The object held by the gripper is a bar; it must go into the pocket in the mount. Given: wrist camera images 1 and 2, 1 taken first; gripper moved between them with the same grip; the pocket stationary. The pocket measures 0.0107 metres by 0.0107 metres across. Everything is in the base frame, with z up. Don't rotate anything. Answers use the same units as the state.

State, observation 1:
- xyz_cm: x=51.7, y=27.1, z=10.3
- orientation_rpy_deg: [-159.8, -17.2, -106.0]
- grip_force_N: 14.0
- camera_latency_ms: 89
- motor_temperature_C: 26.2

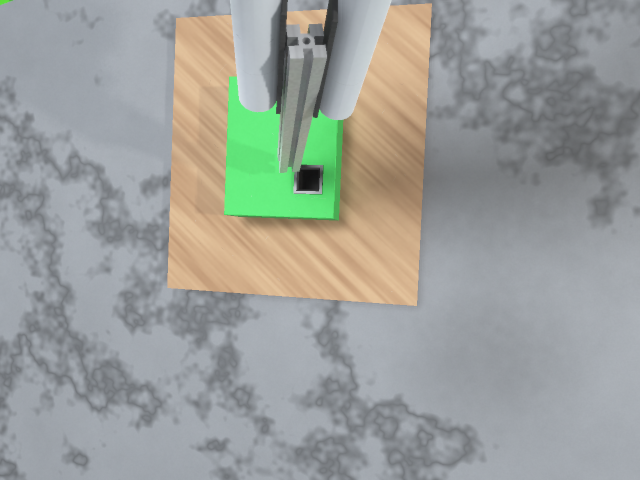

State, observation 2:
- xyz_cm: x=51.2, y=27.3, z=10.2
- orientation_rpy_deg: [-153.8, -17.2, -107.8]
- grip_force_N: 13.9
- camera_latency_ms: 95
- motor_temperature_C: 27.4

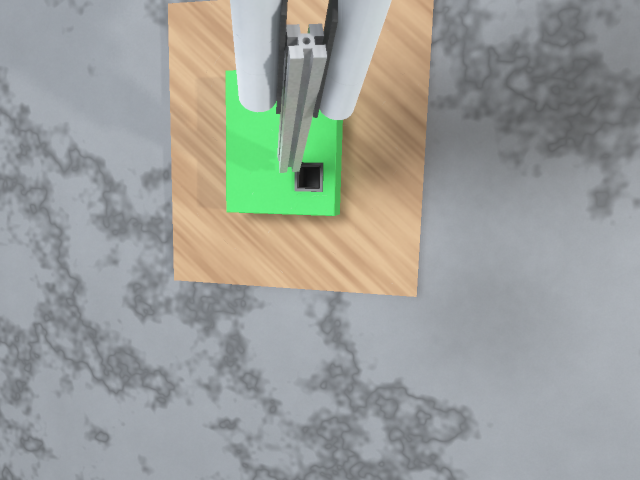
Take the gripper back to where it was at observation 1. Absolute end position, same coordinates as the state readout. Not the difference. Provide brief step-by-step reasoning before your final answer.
Now at x=51.2, y=27.3, z=10.2
Move by x=0.5, y=-0.2, z=0.1
x: 51.2 + 0.5 = 51.7
y: 27.3 - 0.2 = 27.1
z: 10.2 + 0.1 = 10.3
Final answer: x=51.7, y=27.1, z=10.3
